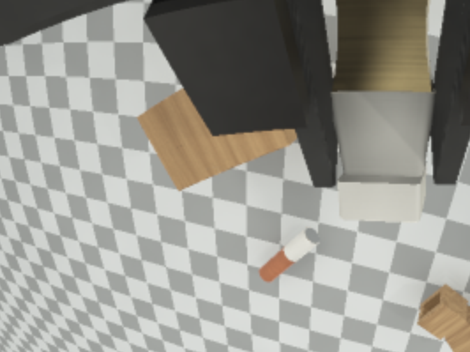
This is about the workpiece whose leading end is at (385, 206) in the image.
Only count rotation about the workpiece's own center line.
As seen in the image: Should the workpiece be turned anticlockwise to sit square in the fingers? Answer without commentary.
Yes

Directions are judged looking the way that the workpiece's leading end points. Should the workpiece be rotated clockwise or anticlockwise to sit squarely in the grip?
Anticlockwise

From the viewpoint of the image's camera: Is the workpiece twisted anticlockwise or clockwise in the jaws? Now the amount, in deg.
Clockwise, 10°

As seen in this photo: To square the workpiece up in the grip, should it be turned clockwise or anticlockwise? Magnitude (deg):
Anticlockwise, 10°
